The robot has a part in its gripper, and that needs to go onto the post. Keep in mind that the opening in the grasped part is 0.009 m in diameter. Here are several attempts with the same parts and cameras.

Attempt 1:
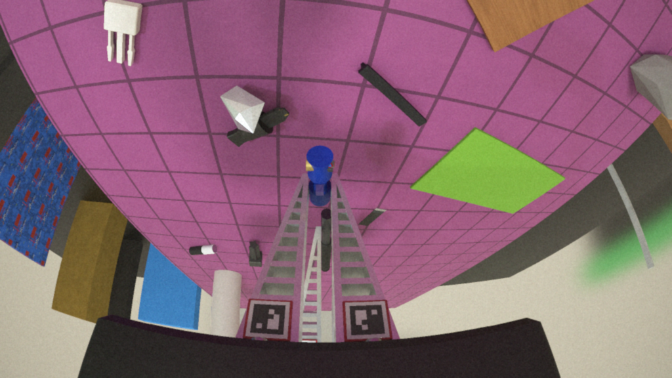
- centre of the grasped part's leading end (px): [320, 197]

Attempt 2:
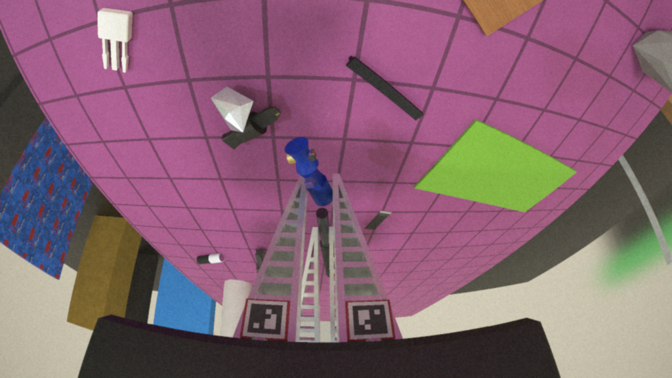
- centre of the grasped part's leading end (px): [324, 198]

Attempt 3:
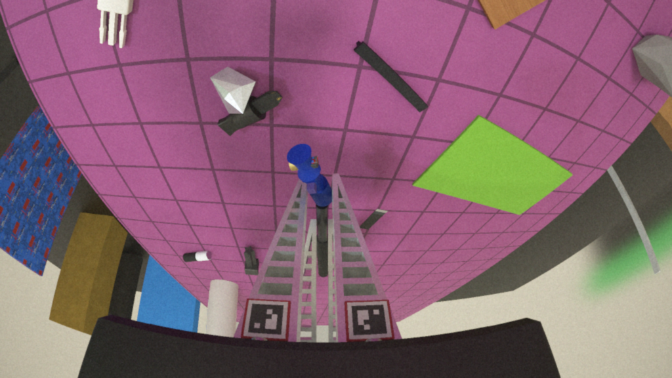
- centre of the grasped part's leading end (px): [324, 197]

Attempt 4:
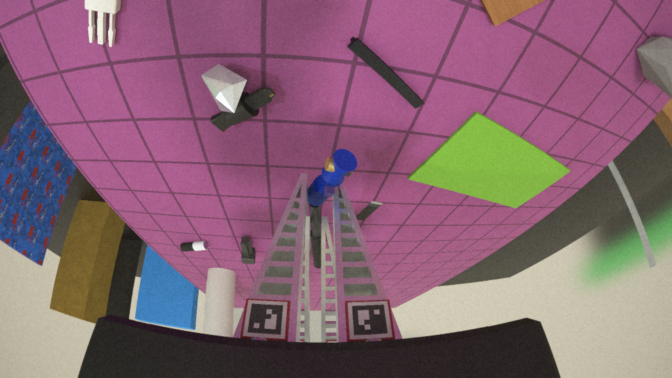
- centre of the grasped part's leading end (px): [314, 196]

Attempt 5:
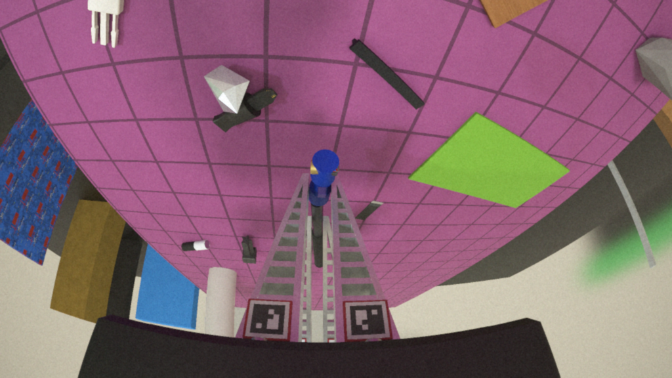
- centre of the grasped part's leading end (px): [318, 196]

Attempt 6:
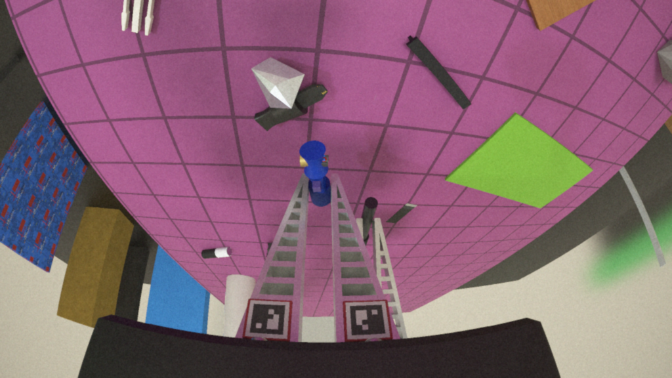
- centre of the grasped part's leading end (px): [321, 197]

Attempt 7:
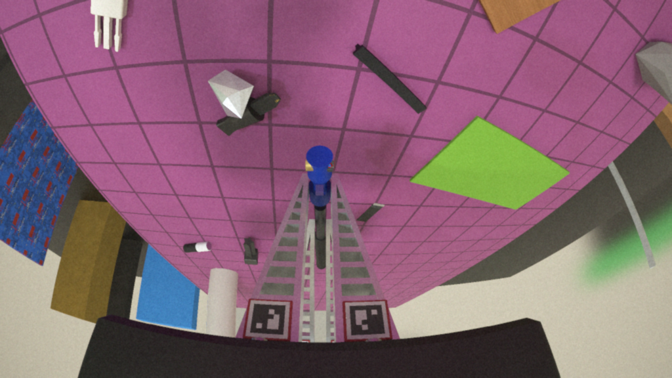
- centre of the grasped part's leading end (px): [320, 197]

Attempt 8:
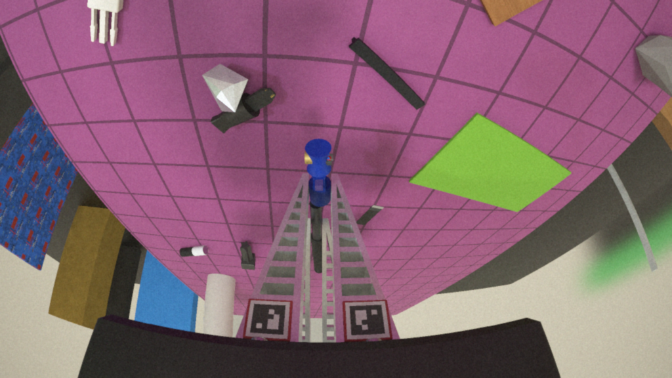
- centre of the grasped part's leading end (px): [320, 198]
